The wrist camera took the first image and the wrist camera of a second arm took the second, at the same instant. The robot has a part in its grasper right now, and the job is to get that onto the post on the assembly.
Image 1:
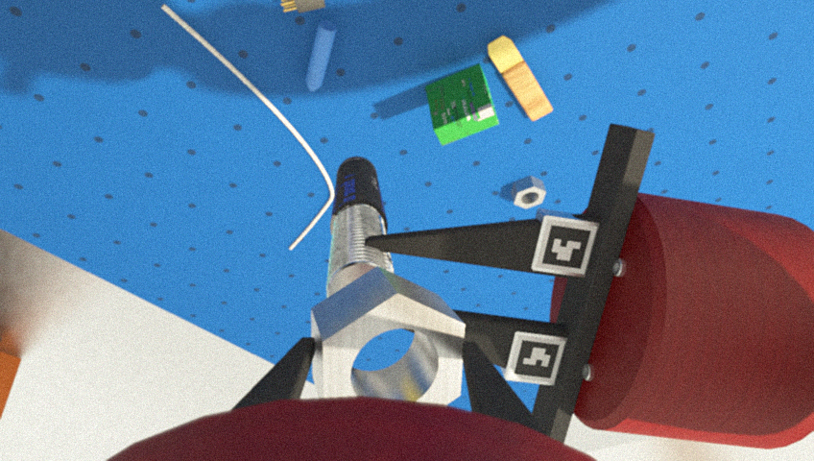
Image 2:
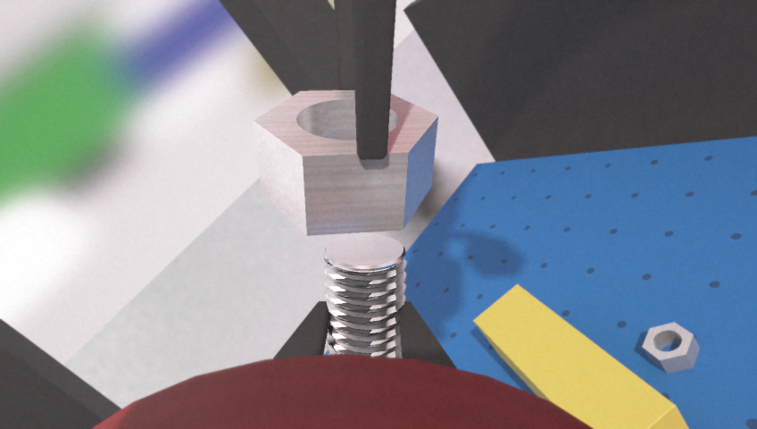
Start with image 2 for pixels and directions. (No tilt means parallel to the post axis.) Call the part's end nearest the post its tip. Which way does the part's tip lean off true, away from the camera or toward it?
Away
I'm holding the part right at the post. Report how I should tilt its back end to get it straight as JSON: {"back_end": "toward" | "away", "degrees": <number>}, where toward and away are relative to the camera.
{"back_end": "away", "degrees": 12.3}
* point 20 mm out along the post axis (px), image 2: [364, 166]
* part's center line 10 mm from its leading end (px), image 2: [348, 149]
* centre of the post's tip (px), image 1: [362, 295]
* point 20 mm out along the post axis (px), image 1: [363, 329]
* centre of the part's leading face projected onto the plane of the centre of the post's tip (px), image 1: [373, 308]
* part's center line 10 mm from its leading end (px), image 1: [387, 354]
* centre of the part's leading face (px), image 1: [376, 334]
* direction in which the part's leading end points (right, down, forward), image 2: [-0.03, 0.83, 0.55]
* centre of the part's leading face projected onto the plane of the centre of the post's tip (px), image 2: [349, 255]
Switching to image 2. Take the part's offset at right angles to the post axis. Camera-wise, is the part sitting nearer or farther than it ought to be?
nearer
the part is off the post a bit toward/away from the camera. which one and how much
toward, 3.6 mm
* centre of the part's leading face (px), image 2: [348, 191]
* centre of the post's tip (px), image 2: [365, 248]
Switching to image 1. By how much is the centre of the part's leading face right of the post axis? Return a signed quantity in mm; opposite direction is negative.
3.0
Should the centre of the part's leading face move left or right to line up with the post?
left
